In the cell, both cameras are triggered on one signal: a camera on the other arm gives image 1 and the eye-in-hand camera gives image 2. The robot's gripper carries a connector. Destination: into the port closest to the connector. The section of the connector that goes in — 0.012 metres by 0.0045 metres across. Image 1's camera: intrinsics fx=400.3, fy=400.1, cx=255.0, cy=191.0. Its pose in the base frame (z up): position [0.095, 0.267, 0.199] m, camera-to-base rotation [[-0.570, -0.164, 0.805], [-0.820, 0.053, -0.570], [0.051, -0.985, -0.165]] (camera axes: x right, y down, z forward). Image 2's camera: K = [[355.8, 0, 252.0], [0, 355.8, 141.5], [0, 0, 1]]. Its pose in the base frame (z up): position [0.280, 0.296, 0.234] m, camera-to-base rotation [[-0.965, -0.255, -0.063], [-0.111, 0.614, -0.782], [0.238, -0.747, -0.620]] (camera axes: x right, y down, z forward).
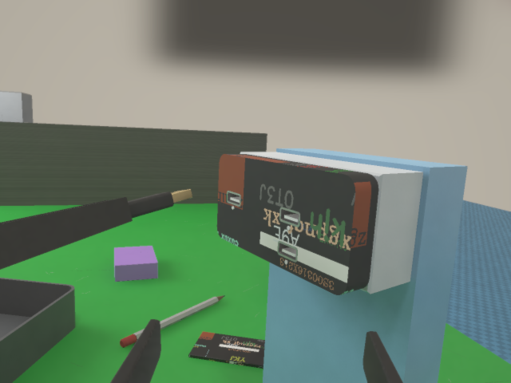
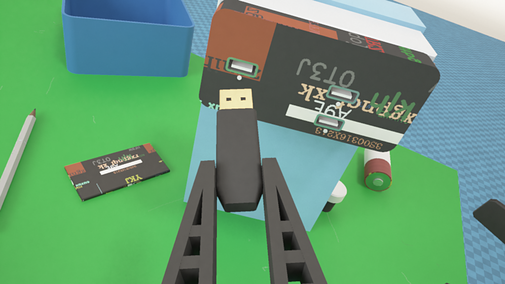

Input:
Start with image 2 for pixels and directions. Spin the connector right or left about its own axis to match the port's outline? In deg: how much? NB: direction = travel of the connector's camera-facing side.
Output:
Right, 13.4 deg

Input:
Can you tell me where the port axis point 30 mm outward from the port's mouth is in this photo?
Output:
(232, 102)

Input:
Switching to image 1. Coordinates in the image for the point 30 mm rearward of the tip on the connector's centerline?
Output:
(133, 208)

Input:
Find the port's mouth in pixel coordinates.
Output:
(233, 198)

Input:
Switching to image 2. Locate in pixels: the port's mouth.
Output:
(241, 67)

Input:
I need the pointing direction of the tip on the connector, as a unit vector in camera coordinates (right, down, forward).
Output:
[-0.06, -0.75, 0.66]

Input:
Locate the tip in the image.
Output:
(235, 93)

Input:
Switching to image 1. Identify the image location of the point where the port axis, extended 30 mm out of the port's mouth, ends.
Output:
(184, 202)

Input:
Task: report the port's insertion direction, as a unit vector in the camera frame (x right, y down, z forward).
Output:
[0.81, -0.06, 0.58]

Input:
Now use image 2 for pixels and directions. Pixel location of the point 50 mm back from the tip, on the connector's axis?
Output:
(240, 207)

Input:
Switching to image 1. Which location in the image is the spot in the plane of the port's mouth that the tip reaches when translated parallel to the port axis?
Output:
(234, 191)

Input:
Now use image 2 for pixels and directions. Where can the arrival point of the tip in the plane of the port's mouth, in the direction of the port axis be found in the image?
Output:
(244, 59)

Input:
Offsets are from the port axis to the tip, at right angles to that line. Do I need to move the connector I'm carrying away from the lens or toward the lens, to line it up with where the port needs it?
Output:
I need to move it away from the lens.

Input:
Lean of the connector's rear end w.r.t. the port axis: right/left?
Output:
Right

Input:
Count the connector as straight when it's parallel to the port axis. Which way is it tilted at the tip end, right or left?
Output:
left

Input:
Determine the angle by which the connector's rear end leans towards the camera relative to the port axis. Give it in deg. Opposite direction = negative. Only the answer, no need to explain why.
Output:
-7.8

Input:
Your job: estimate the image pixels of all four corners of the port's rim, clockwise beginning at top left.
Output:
(229, 58), (256, 66), (253, 75), (227, 68)

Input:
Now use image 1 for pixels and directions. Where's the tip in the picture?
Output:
(185, 194)
